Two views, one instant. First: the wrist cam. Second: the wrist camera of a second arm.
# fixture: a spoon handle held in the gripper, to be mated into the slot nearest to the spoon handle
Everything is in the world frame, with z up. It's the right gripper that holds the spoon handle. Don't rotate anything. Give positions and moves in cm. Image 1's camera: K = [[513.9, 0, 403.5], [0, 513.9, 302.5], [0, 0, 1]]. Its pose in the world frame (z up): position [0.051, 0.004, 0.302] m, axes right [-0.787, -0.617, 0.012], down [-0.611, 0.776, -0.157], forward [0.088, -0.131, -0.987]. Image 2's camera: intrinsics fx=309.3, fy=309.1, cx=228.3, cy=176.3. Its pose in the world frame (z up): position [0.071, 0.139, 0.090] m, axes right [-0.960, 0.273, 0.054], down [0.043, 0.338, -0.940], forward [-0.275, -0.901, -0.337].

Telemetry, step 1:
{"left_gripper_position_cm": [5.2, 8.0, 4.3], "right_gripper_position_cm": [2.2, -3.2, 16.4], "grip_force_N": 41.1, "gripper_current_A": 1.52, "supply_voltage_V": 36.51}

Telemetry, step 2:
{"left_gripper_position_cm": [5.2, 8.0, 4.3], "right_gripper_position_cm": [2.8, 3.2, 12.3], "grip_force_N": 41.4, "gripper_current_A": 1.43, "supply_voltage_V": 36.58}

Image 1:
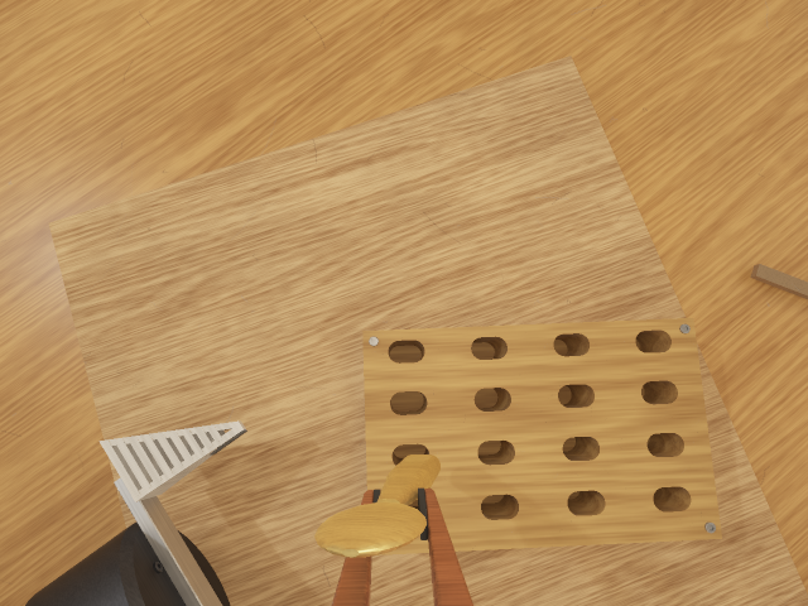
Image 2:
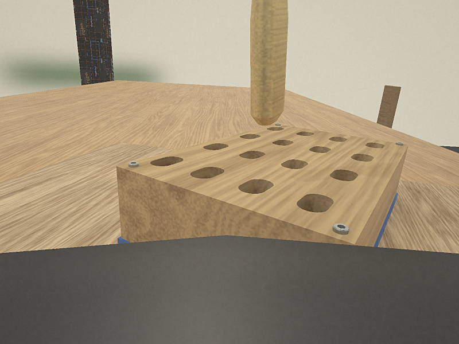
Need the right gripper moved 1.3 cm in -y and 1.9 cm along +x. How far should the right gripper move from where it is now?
[1.9, -1.3, 0.0]
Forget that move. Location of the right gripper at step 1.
[2.2, -3.2, 16.4]
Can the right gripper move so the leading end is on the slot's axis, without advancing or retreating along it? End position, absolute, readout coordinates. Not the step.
[3.1, 3.5, 12.3]
